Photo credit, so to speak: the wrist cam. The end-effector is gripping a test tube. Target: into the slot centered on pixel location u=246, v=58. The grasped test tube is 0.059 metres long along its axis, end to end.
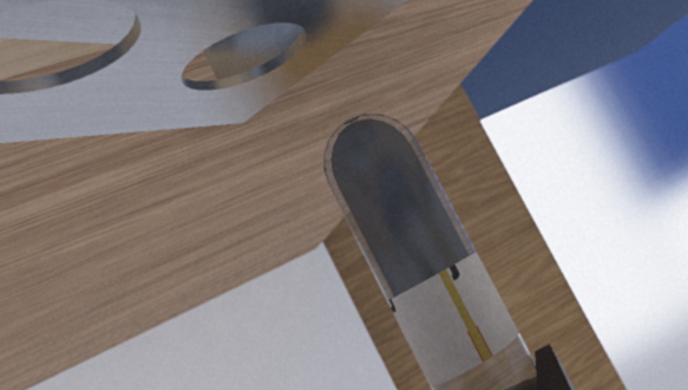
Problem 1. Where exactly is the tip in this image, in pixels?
(351,120)

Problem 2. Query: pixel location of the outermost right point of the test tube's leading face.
(360,115)

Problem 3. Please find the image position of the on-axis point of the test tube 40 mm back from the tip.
(463,336)

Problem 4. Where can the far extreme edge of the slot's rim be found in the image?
(259,76)

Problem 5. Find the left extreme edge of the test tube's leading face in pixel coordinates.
(342,124)

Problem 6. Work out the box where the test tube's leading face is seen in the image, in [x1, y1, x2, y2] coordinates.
[342, 115, 360, 124]

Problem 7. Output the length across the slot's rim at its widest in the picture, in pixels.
133 px

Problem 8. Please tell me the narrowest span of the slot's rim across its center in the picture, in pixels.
49 px

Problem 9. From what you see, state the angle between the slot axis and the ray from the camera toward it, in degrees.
68°

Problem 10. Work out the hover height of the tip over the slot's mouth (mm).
8 mm

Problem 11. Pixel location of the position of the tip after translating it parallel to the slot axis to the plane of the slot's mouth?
(329,78)

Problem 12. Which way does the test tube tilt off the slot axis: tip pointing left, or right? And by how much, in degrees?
0°

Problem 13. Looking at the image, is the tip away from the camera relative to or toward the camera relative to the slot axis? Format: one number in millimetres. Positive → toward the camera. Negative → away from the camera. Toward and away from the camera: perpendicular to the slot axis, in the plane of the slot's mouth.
-23

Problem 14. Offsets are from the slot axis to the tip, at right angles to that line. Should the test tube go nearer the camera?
Yes

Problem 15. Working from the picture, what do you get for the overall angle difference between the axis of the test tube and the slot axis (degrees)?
0°
